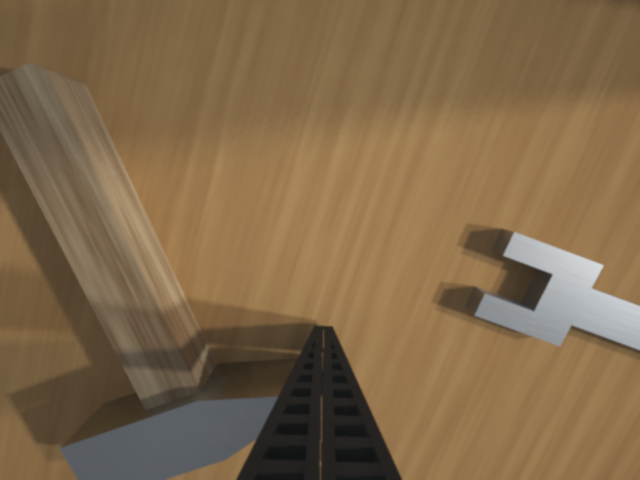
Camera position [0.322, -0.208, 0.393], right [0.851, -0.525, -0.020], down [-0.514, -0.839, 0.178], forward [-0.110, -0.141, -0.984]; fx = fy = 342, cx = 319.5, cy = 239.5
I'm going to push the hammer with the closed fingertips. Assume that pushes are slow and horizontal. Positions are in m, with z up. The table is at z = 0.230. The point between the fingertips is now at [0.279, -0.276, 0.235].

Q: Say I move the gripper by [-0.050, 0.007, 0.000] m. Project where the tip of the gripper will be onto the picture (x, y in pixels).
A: [232, 377]

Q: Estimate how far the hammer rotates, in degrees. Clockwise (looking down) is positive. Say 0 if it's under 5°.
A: 15
